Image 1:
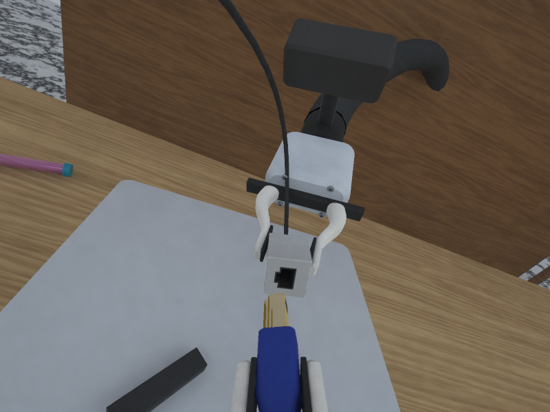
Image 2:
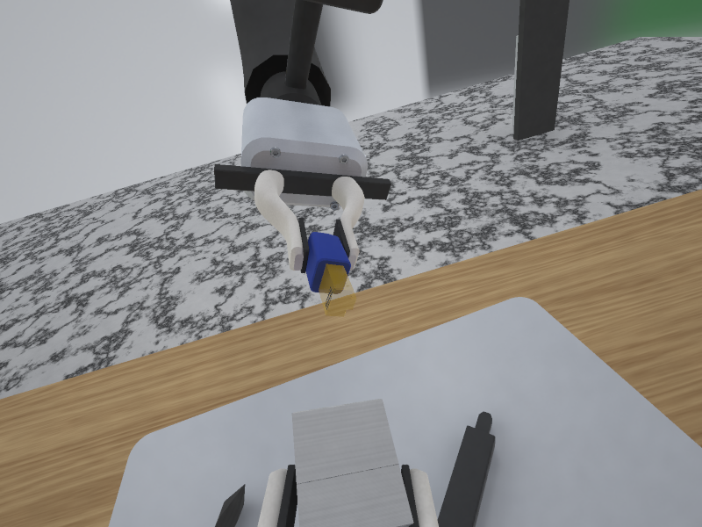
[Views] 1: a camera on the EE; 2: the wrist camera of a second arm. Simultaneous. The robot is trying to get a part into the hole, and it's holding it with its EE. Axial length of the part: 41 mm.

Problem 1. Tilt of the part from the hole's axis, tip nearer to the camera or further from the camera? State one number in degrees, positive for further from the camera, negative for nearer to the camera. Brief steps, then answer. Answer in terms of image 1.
If it were straight, the part would be seen about 42° from end-on
It's seen about 55° from end-on
Its tail end leans 55 - 42 = 13° further from the camera, so its tip points nearer to the camera
Answer: -13
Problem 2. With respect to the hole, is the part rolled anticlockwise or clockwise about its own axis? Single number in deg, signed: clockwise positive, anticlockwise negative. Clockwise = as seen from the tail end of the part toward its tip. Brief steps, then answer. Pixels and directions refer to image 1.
Across its tip, its midline runs from [267, 302] to [288, 300]
Matched to the hole, that would run from [267, 301] to [288, 302]
So it's rolled about 15° anticlockwise
Answer: -15
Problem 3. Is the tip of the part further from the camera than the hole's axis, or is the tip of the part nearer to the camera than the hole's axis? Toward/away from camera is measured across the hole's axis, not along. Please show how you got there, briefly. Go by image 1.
Image 1: tip at [278, 301], hole at [286, 278]
Image 2: tip at [339, 303], hole at [335, 421]
Let g be the gap along the axis, d the offset away from image 1's camera, and s the offset to the right in image 1
s ≈ -4.0 mm
In image 1 it looks 9.3 mm out along the axis: 0.61 g + 0.79 d + 0.02 s = 9.3
In image 2 it looks 34.9 mm out along the axis: 0.95 g - 0.31 d + 0.08 s = 34.9
Solving: g = 32.7 mm, d = -13.4 mm
Answer: nearer
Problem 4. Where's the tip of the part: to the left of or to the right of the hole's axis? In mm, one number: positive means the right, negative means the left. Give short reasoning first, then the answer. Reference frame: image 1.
Tip at [278, 301], hole at [286, 278]
Gap along the axis ≈ 32.7 mm
Pushed straight in, it lands at [279, 257]
Its miss has a component of 7.5 px to the left
Scale that way ≈ 1.86 px/mm
Offset = 7.5 / 1.86 = 4.0 mm
Answer: -4.0
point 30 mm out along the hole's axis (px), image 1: [288, 321]
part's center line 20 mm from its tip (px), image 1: [278, 351]
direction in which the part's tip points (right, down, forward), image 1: [0.00, -0.58, 0.82]
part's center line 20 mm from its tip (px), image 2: [328, 270]
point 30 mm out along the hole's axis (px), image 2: [322, 333]
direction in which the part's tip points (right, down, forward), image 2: [0.24, 0.53, -0.81]
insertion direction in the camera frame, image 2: [0.19, 0.71, -0.68]
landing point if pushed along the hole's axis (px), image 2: [359, 400]
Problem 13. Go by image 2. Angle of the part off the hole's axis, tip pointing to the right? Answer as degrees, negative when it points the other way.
4
